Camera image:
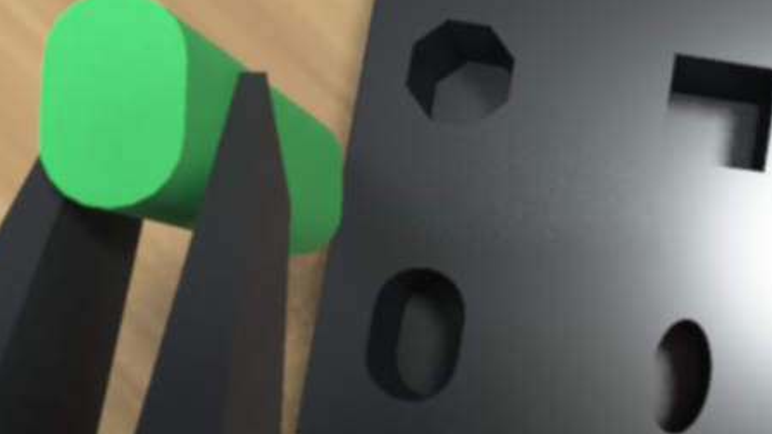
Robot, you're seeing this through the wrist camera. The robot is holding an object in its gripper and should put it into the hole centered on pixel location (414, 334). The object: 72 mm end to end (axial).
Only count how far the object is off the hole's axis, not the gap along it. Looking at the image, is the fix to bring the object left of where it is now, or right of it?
The fix is to bring it right.
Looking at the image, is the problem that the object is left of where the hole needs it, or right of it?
It's left of it.
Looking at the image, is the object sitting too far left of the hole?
Yes
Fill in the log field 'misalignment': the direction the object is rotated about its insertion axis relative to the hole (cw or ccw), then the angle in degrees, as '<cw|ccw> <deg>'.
ccw 9
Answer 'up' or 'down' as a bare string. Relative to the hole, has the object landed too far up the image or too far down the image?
up
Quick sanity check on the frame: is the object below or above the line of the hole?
Above
